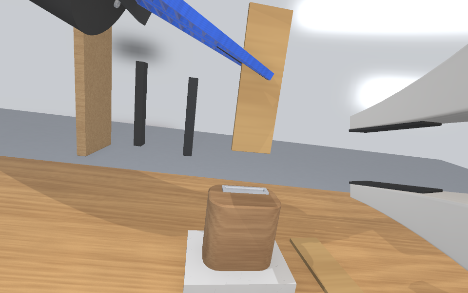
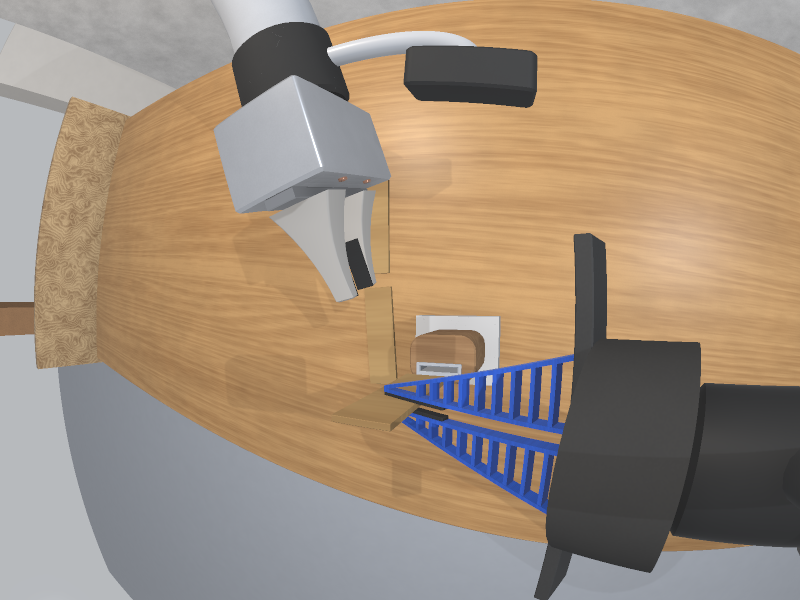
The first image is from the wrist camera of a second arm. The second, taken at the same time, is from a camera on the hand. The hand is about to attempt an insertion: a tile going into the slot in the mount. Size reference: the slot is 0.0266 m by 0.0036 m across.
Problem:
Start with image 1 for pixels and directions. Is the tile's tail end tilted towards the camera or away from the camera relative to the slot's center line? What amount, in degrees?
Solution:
0 deg
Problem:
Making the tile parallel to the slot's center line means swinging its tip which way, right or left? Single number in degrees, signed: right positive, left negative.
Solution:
0
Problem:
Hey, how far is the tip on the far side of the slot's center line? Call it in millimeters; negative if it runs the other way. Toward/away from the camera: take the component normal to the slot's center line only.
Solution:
-0.2
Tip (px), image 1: (250,151)
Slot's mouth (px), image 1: (245,188)
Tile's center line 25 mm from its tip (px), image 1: (256,114)
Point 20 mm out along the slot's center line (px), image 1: (249,161)
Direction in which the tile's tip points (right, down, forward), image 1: [-0.12, 0.97, 0.23]
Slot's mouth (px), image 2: (438,369)
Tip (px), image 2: (426,377)
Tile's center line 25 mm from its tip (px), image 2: (413,386)
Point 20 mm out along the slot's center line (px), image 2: (429,375)
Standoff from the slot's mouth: 26.6 mm
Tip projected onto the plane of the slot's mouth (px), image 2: (438,369)
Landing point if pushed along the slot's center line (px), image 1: (245,189)
